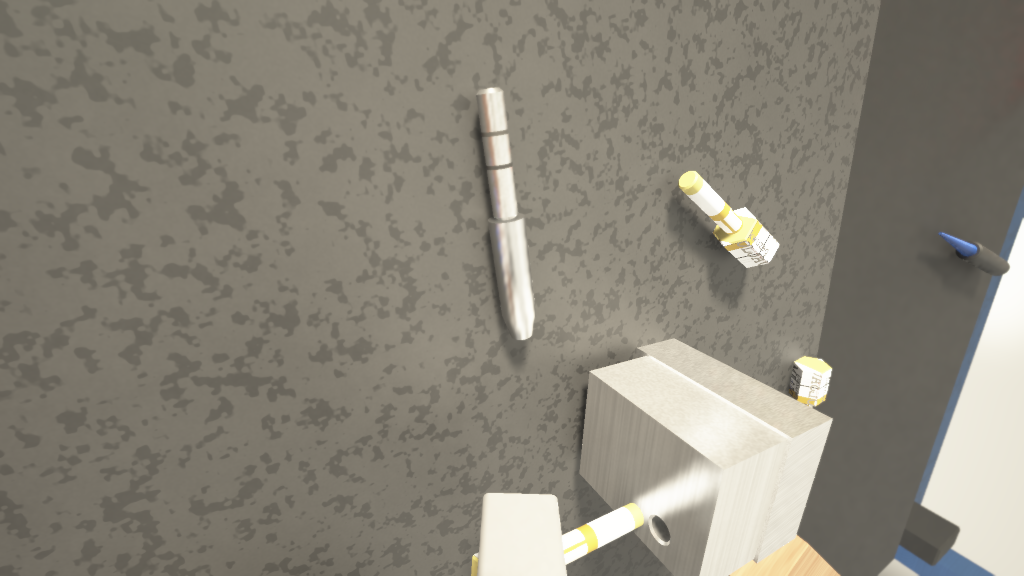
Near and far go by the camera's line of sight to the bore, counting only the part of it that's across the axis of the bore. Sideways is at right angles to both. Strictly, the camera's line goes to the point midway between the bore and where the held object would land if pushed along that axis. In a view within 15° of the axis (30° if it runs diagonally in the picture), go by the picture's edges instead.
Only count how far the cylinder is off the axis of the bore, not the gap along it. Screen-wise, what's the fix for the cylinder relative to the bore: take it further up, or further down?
Take it further down on the screen.
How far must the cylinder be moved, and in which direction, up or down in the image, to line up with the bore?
6.0 mm down
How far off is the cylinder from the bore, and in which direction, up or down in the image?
6.0 mm up
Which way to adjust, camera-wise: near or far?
Near.
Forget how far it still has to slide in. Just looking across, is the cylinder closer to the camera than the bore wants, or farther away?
farther away
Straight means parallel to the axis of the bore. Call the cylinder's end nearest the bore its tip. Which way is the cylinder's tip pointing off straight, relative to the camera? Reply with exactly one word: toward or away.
away
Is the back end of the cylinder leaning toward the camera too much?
Yes
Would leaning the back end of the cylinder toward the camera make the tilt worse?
Yes
